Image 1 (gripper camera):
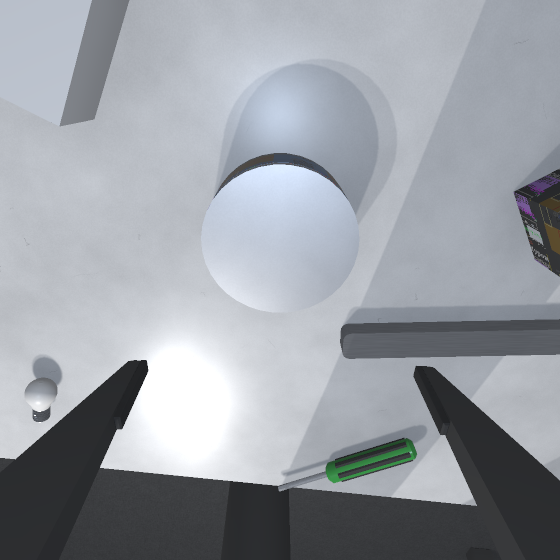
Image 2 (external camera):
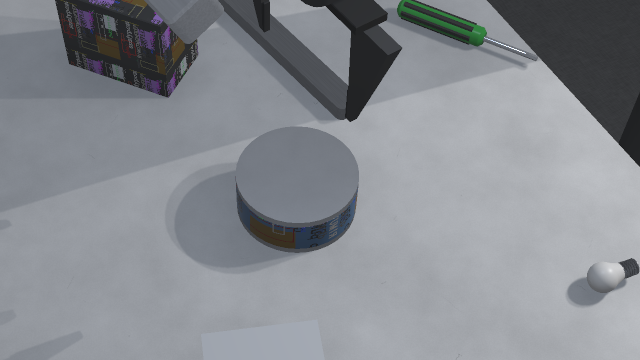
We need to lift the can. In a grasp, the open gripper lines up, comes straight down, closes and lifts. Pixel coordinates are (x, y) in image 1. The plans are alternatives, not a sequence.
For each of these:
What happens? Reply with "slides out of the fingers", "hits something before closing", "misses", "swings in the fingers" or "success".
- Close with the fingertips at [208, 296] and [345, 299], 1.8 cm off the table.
slides out of the fingers
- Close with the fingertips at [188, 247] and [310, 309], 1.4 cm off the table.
slides out of the fingers
